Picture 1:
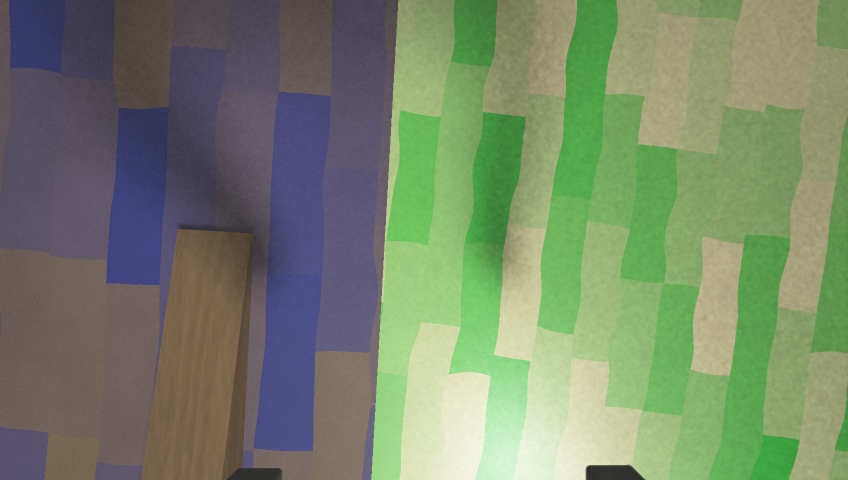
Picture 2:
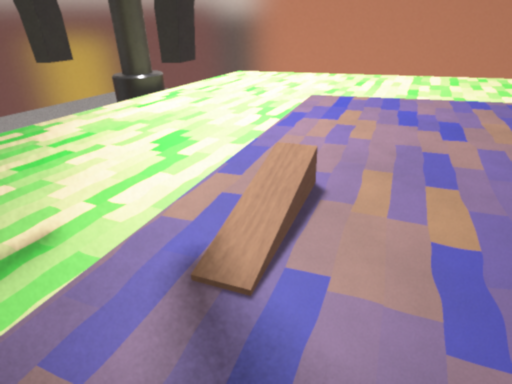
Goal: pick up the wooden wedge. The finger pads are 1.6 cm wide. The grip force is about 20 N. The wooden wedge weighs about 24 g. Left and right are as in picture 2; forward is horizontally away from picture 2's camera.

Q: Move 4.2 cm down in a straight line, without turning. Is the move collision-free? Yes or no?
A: Yes
